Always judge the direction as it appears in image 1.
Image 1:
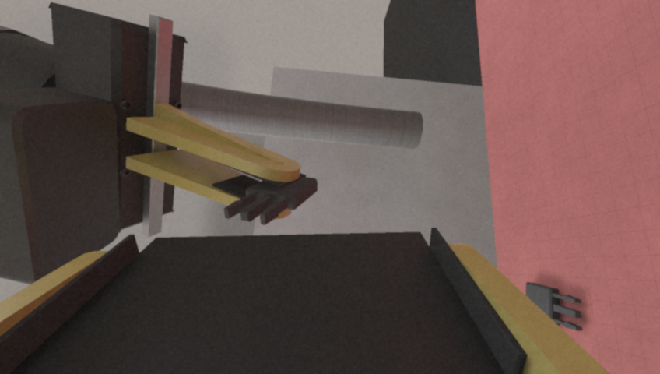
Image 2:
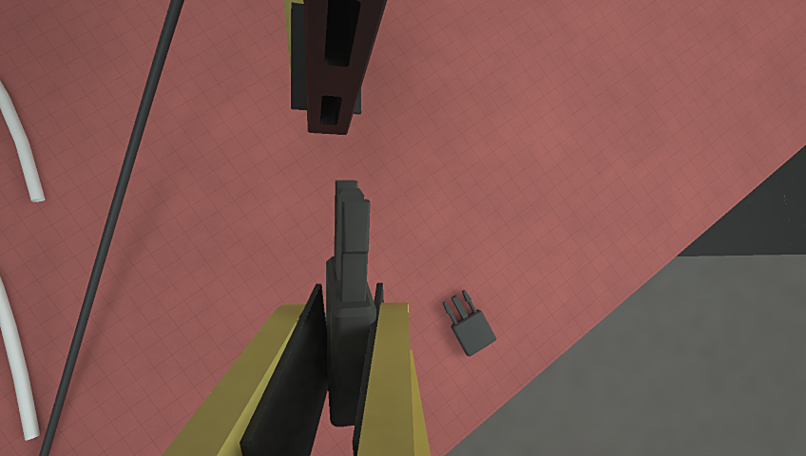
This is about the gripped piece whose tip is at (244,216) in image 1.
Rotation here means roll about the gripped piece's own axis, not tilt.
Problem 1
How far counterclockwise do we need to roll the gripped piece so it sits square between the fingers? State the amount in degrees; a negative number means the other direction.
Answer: -14
